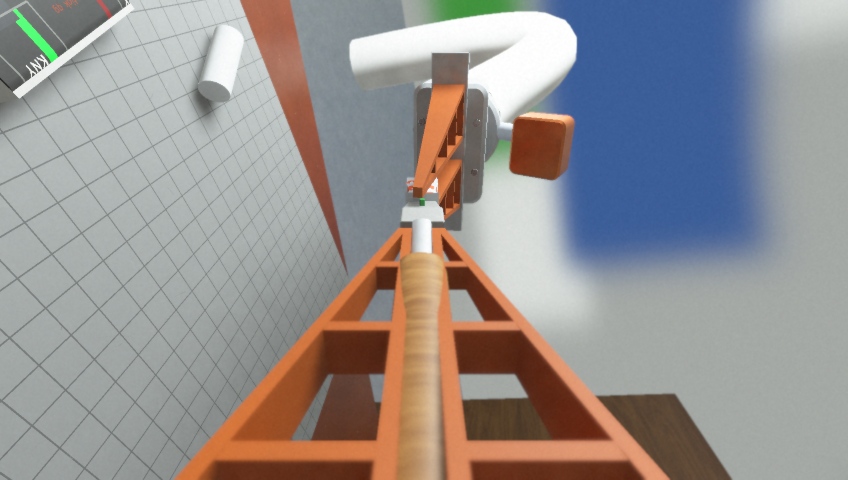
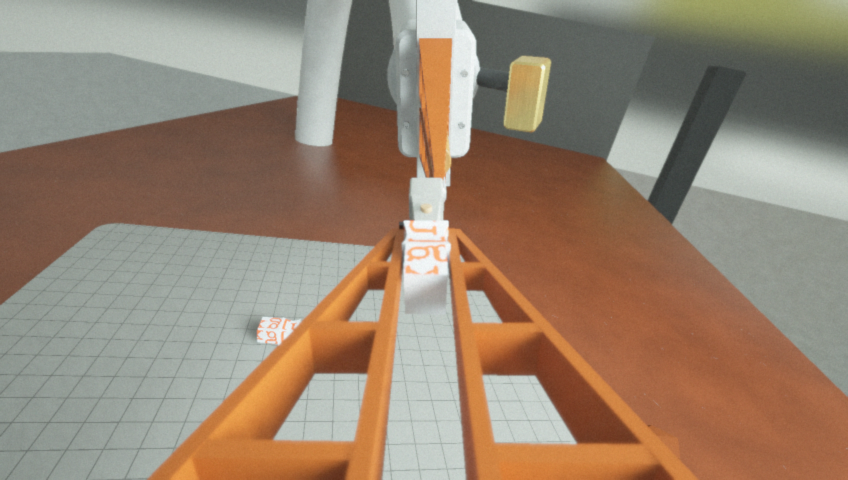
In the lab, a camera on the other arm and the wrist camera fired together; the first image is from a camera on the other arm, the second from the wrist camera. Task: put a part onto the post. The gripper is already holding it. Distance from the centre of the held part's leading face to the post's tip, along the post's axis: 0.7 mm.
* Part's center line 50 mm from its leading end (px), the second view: x=425, y=278
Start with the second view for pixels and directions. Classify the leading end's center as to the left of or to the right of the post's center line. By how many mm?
Left, 6.4 mm
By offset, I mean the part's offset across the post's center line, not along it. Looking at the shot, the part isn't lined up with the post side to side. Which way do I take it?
Right
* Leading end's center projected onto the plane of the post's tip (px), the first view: x=422, y=237
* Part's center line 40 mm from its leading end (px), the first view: x=422, y=200
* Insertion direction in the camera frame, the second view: [0.01, -0.55, 0.83]
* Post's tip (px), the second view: x=442, y=196
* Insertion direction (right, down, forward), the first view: [0.00, 0.41, -0.91]
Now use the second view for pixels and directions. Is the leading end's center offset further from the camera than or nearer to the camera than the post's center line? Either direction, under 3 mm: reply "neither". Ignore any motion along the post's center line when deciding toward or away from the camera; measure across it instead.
neither
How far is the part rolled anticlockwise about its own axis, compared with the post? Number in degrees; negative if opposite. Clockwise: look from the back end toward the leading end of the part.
0
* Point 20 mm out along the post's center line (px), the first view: x=421, y=202
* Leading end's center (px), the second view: x=426, y=196
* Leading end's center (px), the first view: x=422, y=236
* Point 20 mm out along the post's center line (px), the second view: x=444, y=223
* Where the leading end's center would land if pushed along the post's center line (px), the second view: x=426, y=195
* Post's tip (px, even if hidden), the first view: x=421, y=221
